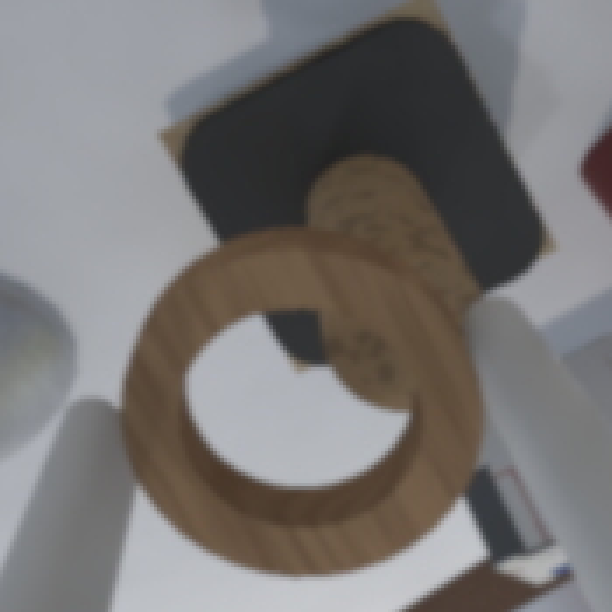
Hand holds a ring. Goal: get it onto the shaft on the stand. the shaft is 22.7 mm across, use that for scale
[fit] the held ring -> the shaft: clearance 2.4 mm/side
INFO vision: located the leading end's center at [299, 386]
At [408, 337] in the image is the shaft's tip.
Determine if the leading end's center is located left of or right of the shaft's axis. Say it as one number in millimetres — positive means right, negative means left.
-14.8

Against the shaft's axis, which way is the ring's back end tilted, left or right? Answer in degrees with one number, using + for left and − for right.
2

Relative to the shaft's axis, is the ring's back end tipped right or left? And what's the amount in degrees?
2° left

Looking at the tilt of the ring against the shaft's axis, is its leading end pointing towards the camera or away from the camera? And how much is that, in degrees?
1° away
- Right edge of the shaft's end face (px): [492, 321]
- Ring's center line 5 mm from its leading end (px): [299, 410]
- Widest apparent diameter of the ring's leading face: 338 px
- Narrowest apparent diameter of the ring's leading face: 304 px
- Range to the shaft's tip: 11.5 cm
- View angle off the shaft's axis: 31°
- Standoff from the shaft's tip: 10.9 mm
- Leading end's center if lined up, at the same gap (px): [424, 383]
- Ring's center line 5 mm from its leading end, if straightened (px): [301, 411]
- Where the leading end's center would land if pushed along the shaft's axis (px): [296, 340]
